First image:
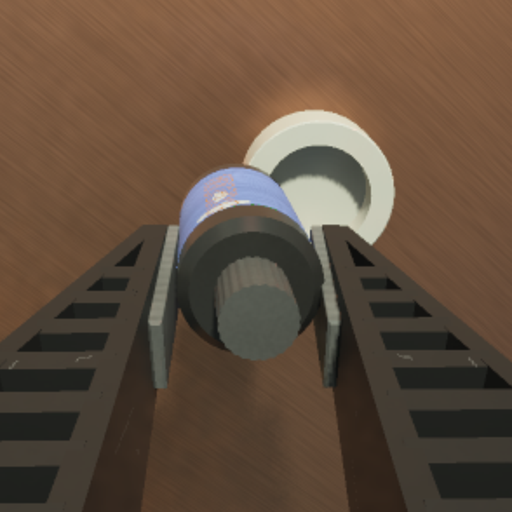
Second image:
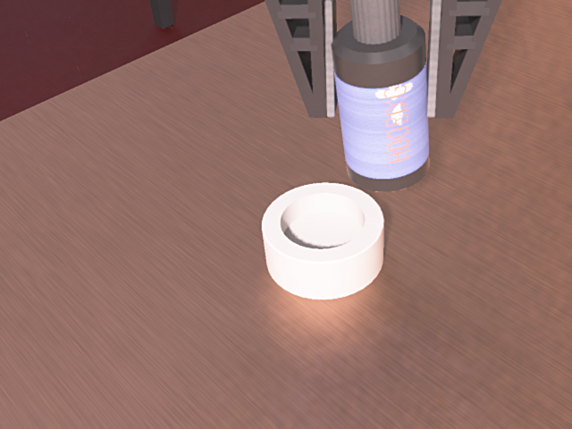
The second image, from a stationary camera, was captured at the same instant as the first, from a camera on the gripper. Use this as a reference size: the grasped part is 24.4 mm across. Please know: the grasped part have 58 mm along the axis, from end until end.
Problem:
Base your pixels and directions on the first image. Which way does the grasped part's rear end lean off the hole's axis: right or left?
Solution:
Right
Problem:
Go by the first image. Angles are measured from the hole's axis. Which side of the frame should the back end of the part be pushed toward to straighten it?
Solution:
Left
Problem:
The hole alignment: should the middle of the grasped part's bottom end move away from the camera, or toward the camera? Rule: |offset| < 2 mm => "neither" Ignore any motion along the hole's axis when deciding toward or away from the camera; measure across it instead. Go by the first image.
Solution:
Away
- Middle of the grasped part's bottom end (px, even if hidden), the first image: [234, 215]
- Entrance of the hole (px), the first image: [317, 198]
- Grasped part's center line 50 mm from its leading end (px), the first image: [254, 302]
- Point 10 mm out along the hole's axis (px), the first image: [321, 209]
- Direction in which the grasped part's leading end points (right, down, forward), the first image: [-0.10, -0.33, 0.94]
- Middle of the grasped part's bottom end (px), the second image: [388, 170]
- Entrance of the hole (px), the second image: [322, 219]
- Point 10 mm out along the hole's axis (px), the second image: [320, 196]
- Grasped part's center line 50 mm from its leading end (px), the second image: [375, 17]
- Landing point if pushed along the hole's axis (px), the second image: [387, 226]
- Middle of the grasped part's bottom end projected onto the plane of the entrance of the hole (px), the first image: [235, 188]
